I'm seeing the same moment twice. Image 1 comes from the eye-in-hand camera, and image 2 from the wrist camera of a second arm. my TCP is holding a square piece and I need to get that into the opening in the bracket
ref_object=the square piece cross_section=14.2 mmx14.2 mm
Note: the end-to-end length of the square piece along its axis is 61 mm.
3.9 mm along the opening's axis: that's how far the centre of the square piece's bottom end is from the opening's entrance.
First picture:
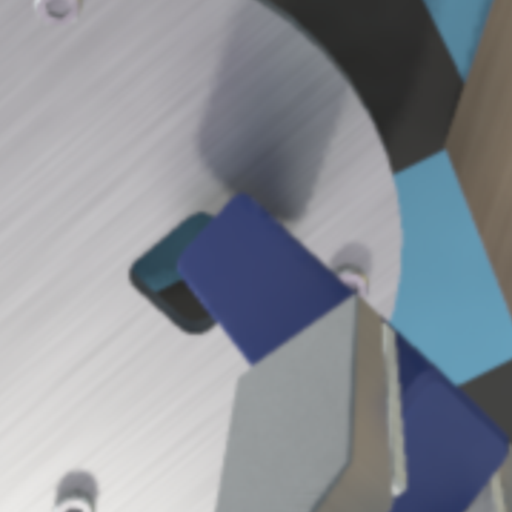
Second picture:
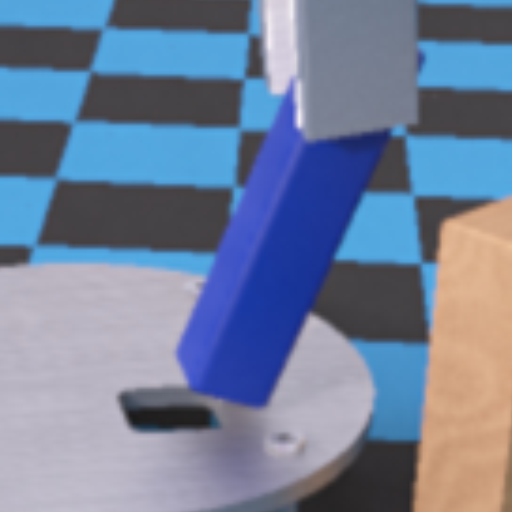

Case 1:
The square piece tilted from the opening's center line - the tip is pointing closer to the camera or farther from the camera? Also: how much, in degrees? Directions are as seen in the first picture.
12.1 deg farther
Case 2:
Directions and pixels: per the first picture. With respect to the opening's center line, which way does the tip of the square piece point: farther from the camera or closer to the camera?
Farther
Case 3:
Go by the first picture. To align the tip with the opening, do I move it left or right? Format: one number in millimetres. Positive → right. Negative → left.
-6
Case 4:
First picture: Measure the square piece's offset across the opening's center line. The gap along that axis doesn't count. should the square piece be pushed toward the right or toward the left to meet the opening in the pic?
toward the left
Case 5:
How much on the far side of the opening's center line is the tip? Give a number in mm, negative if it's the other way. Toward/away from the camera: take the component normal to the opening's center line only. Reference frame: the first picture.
-5
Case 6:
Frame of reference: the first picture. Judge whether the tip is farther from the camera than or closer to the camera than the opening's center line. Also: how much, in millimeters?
5 mm closer
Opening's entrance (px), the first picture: [198, 274]
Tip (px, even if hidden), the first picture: [238, 255]
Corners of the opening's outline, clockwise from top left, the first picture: [118, 274], [202, 203], [277, 274], [194, 343]
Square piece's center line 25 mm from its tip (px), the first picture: [300, 323]
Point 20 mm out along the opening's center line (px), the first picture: [198, 363]
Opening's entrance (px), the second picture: [172, 408]
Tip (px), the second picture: [219, 383]
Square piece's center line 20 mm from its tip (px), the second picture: [267, 273]
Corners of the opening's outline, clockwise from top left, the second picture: [113, 390], [210, 383], [232, 427], [131, 435]
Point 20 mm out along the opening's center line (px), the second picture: [175, 293]
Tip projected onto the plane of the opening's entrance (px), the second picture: [218, 404]
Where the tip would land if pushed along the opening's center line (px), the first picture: [237, 240]
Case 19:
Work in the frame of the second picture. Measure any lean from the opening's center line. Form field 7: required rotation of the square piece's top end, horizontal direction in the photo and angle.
Left, 20.1°
